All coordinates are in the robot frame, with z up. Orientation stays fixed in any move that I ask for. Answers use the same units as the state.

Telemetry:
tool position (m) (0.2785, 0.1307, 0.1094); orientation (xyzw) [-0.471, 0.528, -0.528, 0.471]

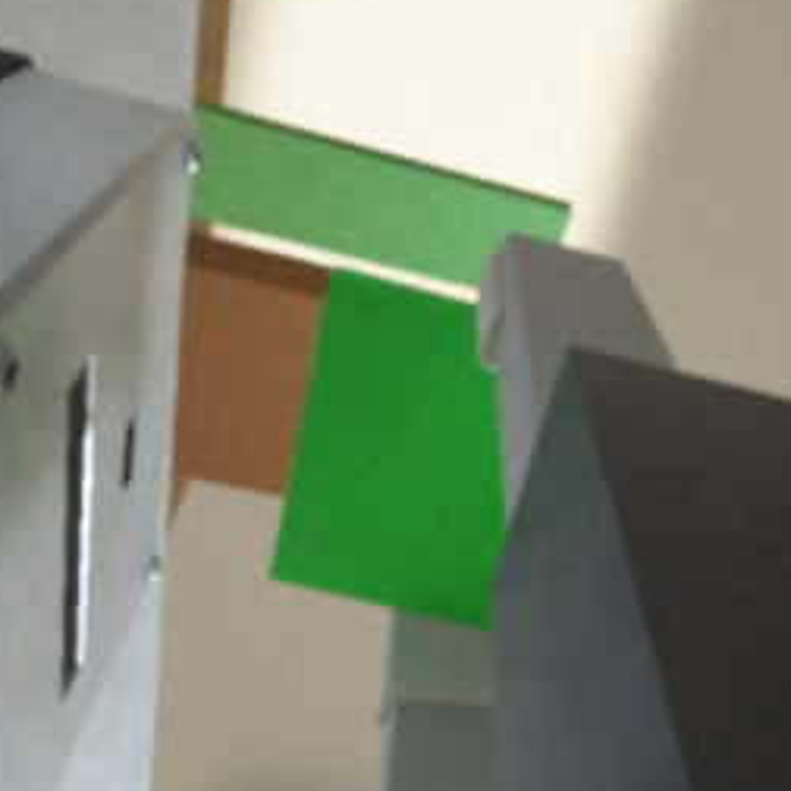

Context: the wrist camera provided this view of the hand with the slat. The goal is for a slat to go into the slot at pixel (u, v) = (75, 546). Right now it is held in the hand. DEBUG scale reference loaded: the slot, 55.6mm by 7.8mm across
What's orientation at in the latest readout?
[-0.471, 0.528, -0.528, 0.471]
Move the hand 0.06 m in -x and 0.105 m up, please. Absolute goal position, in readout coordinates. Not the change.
(0.2185, 0.1307, 0.2144)
